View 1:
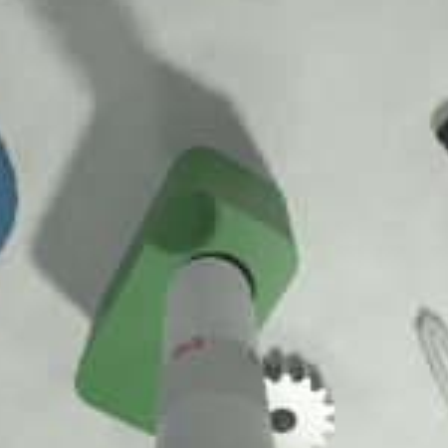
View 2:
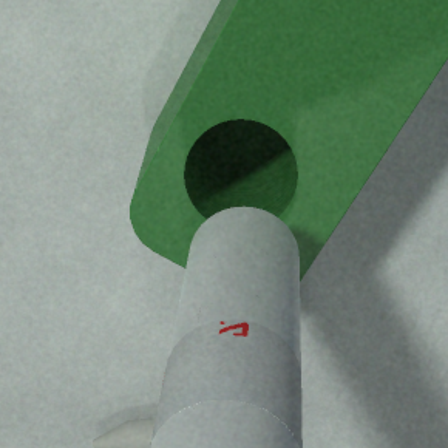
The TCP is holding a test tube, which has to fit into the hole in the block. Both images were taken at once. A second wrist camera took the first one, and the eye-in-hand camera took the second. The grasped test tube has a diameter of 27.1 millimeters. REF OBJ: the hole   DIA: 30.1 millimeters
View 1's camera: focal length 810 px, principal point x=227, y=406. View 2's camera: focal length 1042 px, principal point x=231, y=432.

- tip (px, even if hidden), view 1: x=208, y=296
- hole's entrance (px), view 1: x=213, y=291
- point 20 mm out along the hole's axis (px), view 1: x=213, y=315
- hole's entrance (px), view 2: x=240, y=176
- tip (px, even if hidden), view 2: x=244, y=257
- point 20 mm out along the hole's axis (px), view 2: x=239, y=202
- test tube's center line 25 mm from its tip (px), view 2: x=240, y=303
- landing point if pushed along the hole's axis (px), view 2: x=245, y=215
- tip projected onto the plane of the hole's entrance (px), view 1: x=210, y=263

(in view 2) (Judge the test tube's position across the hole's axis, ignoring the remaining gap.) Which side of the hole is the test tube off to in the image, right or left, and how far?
Right, 1.5 mm

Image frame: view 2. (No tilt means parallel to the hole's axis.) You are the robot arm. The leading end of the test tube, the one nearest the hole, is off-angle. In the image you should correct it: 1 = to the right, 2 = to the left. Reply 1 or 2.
2

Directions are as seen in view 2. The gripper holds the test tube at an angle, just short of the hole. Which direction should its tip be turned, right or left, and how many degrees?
Left, 2 degrees

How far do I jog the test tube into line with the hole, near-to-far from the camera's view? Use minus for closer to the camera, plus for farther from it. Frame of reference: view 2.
-10.7 mm

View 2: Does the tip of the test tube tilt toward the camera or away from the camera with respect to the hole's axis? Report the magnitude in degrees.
1 degree toward

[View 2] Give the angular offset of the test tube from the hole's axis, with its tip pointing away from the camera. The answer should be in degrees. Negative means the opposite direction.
-1
